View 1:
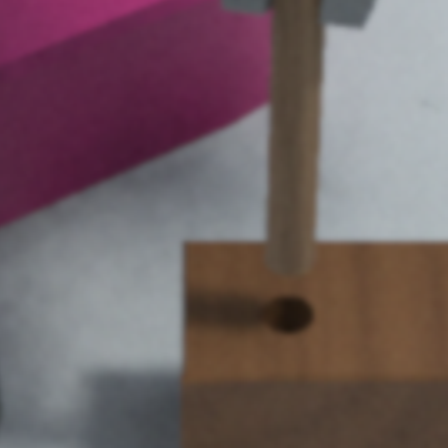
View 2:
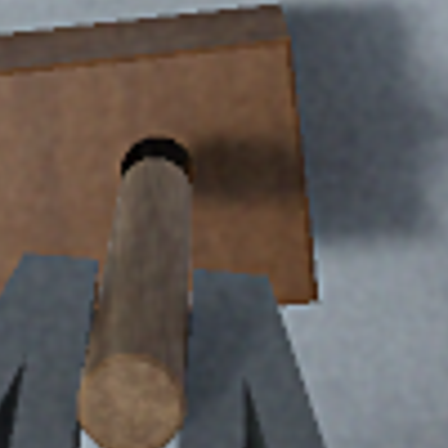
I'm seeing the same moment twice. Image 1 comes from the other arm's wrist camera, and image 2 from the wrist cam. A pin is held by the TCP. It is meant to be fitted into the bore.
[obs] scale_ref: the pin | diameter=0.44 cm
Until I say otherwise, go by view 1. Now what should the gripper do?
It's lined up and straight, so guide it straight in.
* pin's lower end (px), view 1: x=290, y=260
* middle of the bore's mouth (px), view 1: x=288, y=314
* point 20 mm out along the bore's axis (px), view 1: x=294, y=150
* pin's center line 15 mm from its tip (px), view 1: x=294, y=134
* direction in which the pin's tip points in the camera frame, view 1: [-0.08, 0.73, 0.68]
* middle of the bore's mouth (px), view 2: x=157, y=172
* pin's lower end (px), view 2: x=155, y=193
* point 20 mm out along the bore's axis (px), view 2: x=148, y=247
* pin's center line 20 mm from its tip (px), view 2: x=145, y=277
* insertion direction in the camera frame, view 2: [0.02, -0.10, 0.99]
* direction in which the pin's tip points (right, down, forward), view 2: [0.02, -0.10, 0.99]
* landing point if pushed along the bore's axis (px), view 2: x=157, y=170
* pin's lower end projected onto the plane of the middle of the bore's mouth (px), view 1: x=287, y=315
